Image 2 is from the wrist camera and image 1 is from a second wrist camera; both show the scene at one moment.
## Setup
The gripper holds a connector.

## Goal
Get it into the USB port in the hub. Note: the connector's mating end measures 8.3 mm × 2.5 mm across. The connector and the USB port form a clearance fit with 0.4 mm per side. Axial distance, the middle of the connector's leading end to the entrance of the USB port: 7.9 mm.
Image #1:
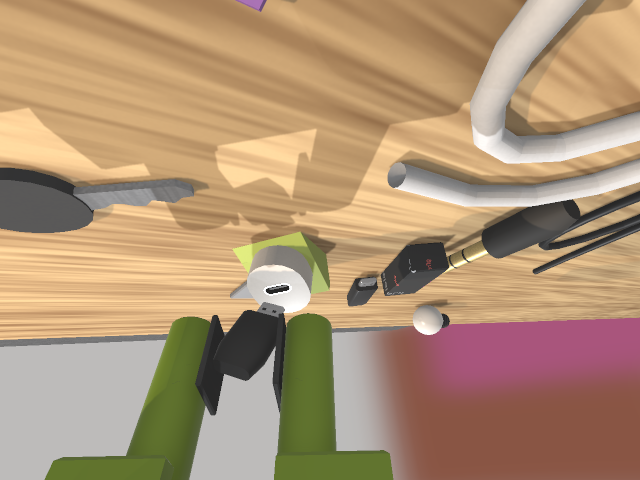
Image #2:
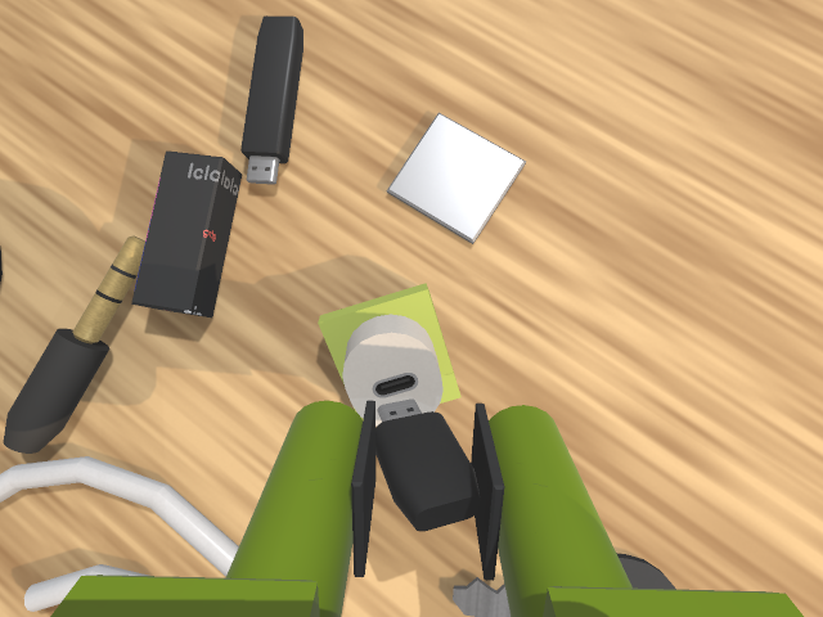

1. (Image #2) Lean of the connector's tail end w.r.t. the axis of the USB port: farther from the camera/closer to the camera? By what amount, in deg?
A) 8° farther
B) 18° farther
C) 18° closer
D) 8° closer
A
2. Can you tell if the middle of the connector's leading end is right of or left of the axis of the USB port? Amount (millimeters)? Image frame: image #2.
0.0 mm
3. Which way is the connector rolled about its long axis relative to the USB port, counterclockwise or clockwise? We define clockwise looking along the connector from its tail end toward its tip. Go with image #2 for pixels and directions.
Clockwise
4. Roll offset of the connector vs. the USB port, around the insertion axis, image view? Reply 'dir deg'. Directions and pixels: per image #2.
cw 18
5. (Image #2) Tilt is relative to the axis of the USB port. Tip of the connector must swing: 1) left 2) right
2
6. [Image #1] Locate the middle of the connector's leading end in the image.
(273, 306)
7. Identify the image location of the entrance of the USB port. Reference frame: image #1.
(277, 289)
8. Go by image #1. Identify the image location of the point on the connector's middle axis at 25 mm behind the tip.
(234, 364)
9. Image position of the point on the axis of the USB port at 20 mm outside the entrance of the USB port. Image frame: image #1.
(268, 337)
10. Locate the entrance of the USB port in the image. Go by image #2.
(395, 385)
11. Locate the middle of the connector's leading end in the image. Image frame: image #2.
(396, 405)
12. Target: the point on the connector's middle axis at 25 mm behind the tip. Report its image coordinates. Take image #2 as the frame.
(443, 502)
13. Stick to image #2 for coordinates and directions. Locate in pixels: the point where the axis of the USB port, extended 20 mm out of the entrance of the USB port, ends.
(397, 442)
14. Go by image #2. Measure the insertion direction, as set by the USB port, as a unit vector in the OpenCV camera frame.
[-0.05, -0.38, 0.92]
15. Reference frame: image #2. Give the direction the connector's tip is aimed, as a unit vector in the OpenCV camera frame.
[-0.33, -0.47, 0.82]
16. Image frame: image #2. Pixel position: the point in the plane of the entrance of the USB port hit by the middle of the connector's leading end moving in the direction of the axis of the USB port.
(395, 385)
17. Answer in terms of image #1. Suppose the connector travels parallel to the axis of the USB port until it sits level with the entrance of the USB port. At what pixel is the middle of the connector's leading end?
(277, 289)
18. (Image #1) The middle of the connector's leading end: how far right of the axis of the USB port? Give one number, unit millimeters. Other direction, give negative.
-0.1
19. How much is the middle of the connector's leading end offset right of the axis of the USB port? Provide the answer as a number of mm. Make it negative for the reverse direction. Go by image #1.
-0.1
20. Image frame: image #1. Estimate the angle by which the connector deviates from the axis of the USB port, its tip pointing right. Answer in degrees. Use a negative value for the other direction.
18
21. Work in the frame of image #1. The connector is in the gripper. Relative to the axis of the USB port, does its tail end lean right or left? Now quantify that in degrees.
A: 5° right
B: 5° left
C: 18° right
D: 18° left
D
